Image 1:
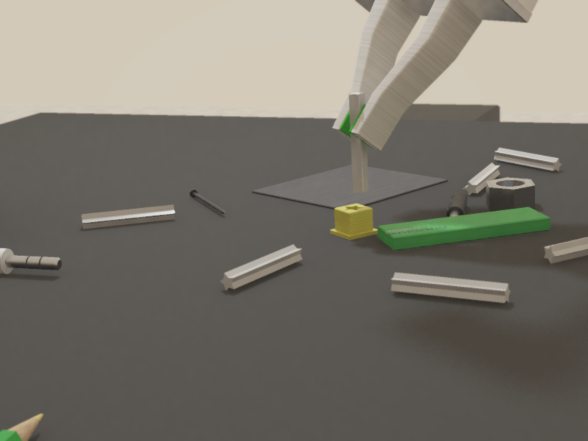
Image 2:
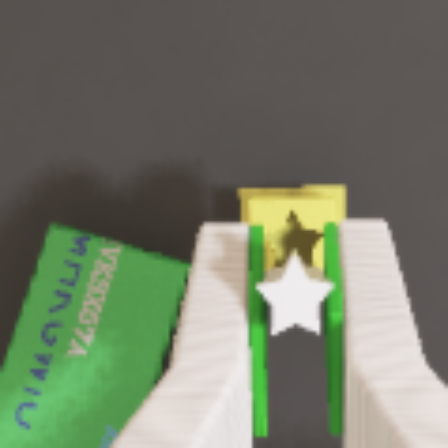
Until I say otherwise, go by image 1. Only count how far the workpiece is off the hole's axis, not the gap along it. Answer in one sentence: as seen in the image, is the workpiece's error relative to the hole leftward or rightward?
Its error is rightward.

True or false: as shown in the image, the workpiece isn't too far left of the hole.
True

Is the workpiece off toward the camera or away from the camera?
away from the camera

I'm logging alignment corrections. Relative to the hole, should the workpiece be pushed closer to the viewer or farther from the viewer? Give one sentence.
It should be pushed closer to the viewer.

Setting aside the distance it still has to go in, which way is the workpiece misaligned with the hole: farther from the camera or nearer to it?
Farther
